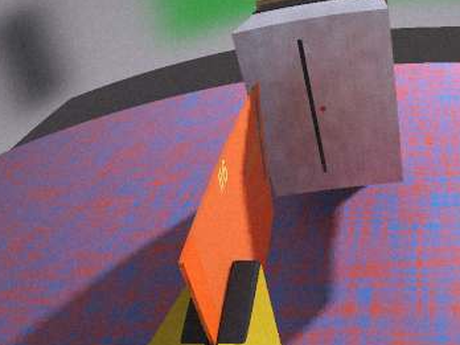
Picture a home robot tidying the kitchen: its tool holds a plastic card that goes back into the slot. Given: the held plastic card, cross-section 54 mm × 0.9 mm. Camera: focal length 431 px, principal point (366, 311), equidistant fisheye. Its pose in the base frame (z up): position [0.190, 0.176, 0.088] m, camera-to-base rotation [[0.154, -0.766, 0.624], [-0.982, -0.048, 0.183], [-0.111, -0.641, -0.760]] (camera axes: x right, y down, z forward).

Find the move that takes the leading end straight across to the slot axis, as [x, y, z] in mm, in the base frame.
[3.1, -17.2, 7.4]
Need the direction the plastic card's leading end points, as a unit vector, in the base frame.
[0.98, 0.21, 0.00]
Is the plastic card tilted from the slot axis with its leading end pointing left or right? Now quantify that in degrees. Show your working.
Leading end at (264, 152)
50 mm back along its center line: (241, 244)
If it were straight, that would be at (235, 245)
The difference has a component of 5.4 px right
At about 3.76 px/mm, that's 5.4 / 3.76 = 1.4 mm
Its rear end leans asin(1.4 / 50) = 2° that way, so its leading end points left
Final answer: 2 degrees left
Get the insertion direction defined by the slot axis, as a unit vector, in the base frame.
[0.98, 0.18, 0.00]
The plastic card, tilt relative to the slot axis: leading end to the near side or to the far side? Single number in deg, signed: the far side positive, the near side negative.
+1
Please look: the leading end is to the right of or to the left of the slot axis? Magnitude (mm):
12.5 mm left
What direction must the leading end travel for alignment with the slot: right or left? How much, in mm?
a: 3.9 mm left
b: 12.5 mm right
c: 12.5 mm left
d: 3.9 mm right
b
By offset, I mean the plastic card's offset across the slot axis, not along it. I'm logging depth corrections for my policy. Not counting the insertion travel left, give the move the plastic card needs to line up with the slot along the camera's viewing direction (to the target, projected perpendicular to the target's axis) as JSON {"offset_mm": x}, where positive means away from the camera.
{"offset_mm": -14.2}
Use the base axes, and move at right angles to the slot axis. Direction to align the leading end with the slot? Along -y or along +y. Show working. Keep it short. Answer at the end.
Move right ≈ 12.5 mm, along [0.16, -0.89, -0.44]
Move to the far side ≈ -14.2 mm, along [-0.08, 0.43, -0.90]
y: 12.5 × -0.89 + -14.2 × 0.43 = -17.2 mm
Final answer: -y
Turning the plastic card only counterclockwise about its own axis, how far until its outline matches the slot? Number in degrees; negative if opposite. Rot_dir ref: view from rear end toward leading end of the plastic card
+8
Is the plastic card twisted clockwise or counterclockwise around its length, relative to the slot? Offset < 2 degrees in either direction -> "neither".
Clockwise
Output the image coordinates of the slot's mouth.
(313, 110)
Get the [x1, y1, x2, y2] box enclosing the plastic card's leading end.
[255, 84, 273, 210]
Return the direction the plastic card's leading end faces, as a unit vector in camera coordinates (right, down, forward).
[-0.06, -0.76, 0.65]
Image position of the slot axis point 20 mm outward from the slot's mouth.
(308, 133)
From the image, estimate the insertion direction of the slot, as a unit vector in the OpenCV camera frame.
[-0.03, -0.76, 0.65]
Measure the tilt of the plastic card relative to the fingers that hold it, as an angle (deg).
5
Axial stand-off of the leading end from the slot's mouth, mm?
14.1 mm
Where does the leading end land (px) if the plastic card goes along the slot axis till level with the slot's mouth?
(271, 134)
